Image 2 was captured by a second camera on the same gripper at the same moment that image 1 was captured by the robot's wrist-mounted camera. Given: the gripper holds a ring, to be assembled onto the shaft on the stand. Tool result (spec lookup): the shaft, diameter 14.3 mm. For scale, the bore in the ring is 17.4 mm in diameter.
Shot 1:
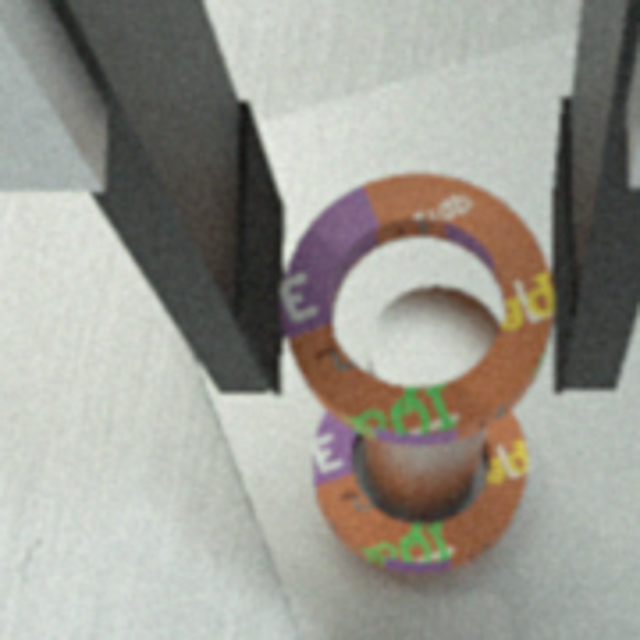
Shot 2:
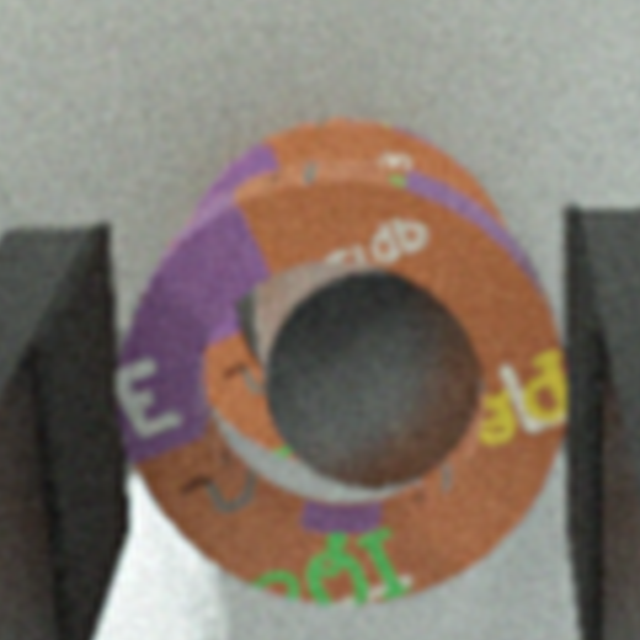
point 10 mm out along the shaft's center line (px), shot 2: (386, 413)
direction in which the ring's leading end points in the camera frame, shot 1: [0.01, 0.18, 0.98]

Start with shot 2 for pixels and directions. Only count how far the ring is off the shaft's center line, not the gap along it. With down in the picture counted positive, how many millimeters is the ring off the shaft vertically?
-1 mm

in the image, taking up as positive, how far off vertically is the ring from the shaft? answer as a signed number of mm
+1 mm
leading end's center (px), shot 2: (344, 371)
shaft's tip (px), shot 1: (438, 347)
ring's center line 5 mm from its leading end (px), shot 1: (417, 302)

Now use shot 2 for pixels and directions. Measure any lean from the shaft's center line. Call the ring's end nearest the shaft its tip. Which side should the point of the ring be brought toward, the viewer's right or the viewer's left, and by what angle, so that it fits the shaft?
The viewer's left, 5°

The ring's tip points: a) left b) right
b
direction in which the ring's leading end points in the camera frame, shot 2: [0.09, -0.39, 0.92]
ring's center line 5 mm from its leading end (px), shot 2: (340, 397)
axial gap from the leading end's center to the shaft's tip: 4 mm
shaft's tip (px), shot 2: (375, 381)
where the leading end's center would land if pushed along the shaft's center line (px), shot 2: (340, 361)
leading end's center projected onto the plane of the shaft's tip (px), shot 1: (417, 334)

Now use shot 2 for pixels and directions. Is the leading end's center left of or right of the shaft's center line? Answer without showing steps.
left

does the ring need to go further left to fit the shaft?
no
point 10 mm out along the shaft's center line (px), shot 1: (445, 304)
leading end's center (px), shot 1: (419, 318)

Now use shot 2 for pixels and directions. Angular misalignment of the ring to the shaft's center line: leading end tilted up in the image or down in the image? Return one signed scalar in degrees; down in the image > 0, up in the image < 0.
-8

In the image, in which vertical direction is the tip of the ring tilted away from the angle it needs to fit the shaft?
Up
